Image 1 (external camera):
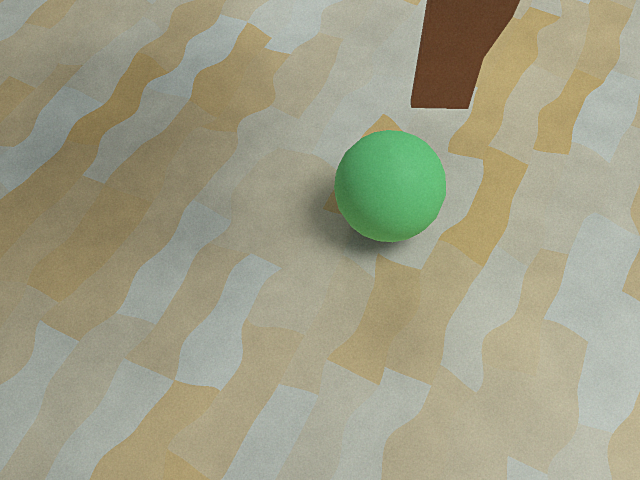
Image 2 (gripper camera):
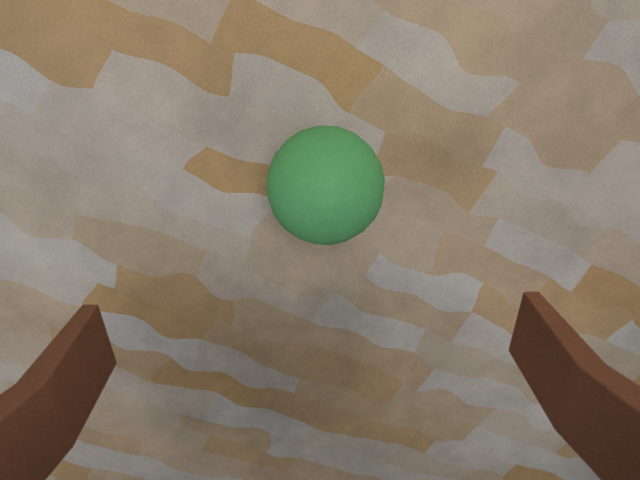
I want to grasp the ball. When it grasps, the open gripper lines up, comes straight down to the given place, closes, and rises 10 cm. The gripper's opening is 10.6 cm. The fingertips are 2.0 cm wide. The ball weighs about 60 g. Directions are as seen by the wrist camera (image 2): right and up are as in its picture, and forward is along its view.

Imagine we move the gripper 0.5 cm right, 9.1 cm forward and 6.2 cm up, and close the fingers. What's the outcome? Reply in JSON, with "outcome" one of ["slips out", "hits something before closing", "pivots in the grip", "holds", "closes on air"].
{"outcome": "holds"}
